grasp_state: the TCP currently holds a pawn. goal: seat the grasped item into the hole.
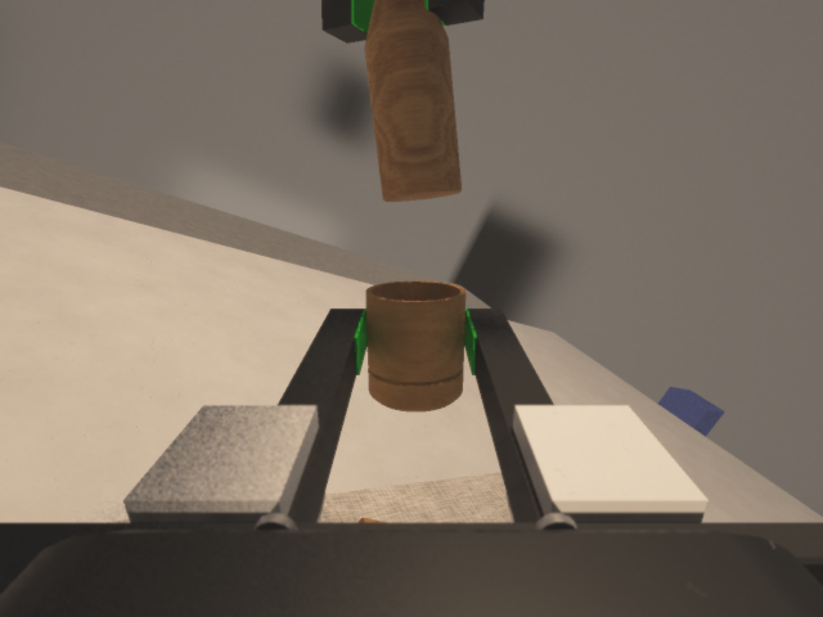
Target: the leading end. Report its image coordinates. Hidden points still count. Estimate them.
(422, 196)
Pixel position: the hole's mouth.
(415, 290)
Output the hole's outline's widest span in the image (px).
89 px
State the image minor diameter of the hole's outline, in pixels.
19 px
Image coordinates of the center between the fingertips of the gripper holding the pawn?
(399, 25)
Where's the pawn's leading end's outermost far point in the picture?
(422, 199)
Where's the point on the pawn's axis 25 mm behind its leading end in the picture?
(413, 112)
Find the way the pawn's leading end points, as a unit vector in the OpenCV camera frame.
[0.11, 0.98, 0.18]
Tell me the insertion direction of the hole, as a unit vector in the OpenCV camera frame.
[0.00, 0.97, 0.25]
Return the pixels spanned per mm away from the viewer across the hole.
0.6
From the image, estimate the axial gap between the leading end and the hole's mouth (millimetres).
30.5 mm
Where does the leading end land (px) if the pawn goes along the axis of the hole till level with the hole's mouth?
(422, 290)
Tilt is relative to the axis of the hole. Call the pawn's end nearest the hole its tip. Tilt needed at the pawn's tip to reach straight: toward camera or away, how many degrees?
Away, 4°
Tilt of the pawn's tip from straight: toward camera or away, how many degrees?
Toward, 4°
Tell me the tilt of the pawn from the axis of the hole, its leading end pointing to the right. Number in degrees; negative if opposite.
6
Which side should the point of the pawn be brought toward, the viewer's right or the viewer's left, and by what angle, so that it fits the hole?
The viewer's left, 6°
